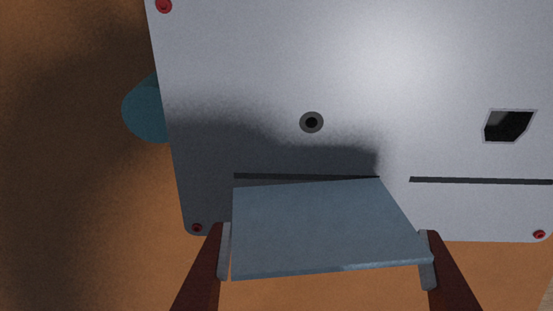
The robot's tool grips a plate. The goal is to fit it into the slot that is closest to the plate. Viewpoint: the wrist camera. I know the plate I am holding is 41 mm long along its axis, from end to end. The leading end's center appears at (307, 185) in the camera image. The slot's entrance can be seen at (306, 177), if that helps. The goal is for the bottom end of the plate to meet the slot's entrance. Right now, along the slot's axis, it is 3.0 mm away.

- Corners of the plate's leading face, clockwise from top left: (233, 187), (378, 177), (378, 182), (233, 192)
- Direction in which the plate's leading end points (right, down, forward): [-0.10, -0.46, 0.88]
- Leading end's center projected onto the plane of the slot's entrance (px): (306, 180)
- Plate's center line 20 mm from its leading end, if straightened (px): (311, 223)
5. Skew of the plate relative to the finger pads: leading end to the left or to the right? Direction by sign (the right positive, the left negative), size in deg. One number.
-9
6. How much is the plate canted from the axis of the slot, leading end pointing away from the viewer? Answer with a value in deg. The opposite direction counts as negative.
4
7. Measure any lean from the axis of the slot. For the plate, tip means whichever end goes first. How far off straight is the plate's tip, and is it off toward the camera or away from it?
4°, away from the camera
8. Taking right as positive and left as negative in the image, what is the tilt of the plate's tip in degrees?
-6°
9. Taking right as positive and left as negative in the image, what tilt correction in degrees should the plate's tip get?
6°
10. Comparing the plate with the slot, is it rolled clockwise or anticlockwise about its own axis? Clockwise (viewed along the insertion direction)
Anticlockwise
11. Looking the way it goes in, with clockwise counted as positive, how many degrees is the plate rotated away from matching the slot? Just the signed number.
-2
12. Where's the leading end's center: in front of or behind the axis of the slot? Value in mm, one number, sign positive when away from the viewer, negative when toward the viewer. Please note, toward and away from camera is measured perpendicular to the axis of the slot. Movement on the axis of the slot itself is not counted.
1.4
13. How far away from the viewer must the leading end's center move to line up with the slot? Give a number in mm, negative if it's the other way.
-1.4
